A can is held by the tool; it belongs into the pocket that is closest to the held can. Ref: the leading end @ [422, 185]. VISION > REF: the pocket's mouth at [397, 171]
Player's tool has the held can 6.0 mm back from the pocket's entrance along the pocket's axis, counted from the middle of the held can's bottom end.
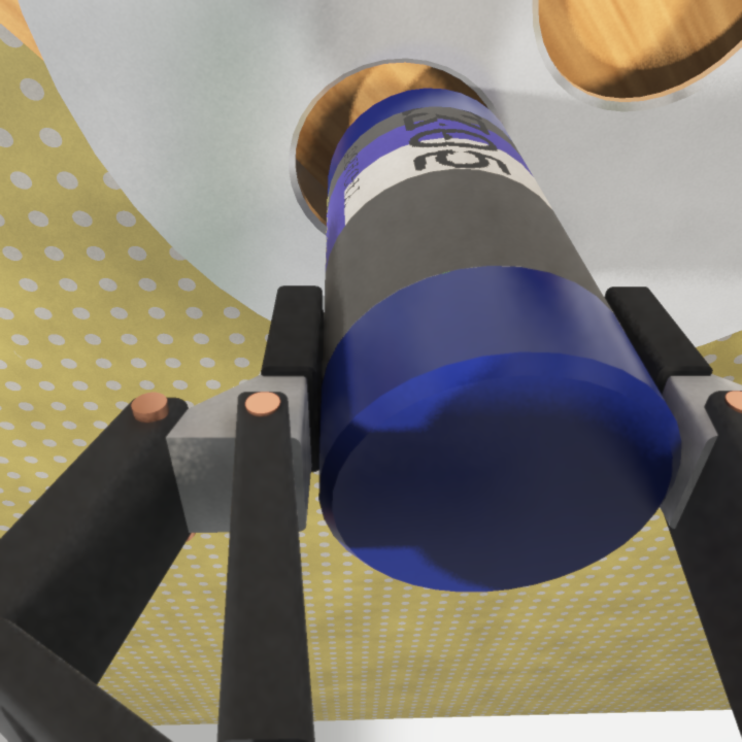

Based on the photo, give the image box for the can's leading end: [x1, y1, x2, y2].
[335, 94, 508, 260]

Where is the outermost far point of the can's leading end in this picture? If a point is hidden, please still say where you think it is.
[430, 259]

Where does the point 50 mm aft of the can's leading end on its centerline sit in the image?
[445, 280]

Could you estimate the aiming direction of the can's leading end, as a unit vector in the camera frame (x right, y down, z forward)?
[-0.04, -0.64, 0.76]

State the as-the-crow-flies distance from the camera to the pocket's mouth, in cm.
18.6 cm

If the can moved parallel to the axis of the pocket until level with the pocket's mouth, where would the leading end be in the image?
[420, 173]

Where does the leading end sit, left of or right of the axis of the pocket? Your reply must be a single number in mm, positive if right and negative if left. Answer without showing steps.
6

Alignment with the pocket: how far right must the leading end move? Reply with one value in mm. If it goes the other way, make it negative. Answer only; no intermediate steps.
-6

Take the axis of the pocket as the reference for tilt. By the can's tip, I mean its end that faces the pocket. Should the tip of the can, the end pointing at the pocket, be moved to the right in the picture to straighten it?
Yes

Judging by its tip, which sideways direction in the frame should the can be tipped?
Right

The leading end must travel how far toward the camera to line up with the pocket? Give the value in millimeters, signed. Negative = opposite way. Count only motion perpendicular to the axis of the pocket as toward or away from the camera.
2

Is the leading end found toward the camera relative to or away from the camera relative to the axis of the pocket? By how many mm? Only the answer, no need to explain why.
away, 2 mm

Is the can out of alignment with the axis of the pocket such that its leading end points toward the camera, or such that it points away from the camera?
away

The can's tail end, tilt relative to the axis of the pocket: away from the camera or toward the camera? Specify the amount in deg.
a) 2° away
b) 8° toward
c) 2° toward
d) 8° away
b

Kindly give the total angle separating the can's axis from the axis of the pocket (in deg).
9°
